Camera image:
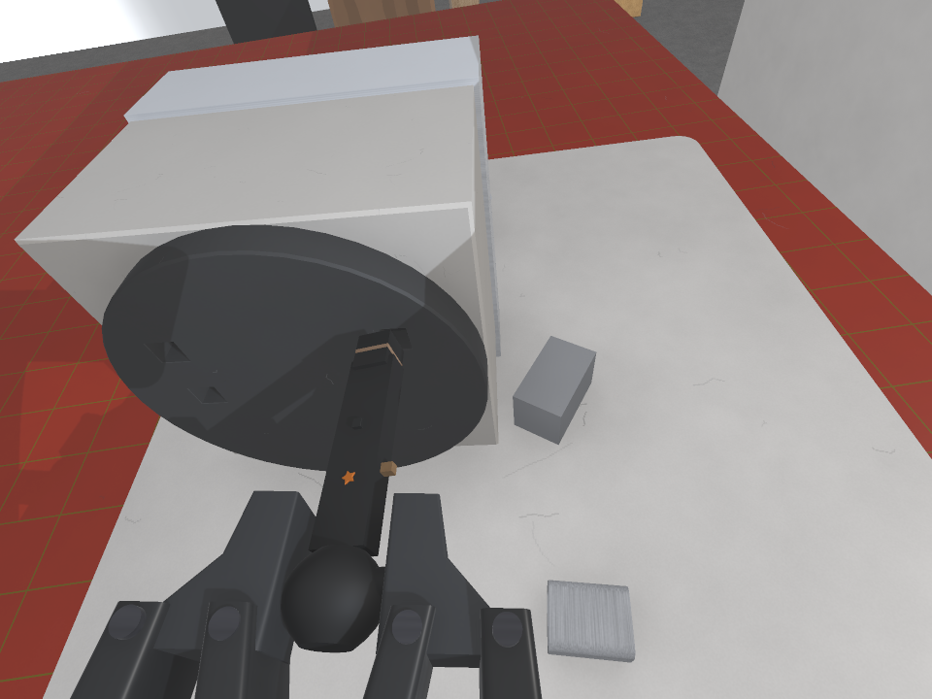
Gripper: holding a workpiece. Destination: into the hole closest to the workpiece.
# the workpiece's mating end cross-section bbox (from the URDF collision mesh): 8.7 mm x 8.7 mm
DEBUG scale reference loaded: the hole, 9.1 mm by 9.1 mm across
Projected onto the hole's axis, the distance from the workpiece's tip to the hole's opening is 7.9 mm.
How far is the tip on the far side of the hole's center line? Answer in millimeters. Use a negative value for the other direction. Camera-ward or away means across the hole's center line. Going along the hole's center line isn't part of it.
-7.6
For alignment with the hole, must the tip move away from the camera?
Yes
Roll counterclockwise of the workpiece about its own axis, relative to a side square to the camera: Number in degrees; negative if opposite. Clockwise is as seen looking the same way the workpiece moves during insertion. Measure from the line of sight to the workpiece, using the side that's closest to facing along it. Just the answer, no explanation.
31.8
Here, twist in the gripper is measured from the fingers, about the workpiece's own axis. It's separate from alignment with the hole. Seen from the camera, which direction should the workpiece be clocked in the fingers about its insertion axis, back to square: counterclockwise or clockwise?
clockwise
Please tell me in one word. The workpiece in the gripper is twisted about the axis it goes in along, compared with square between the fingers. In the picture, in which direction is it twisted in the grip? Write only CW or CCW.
CCW
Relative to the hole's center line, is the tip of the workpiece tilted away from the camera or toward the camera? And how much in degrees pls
Away, 1.8°
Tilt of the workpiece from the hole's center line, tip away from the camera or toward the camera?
Away
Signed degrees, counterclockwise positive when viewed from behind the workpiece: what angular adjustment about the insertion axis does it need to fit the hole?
-11.4
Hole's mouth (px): [393, 339]
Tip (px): [382, 342]
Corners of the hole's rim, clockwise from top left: [373, 330], [405, 328], [411, 349], [381, 350]
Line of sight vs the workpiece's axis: 49.0°
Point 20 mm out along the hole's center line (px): [384, 398]
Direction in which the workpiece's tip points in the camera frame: [0.02, -0.75, 0.66]
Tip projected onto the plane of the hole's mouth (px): [385, 320]
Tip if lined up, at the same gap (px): [389, 361]
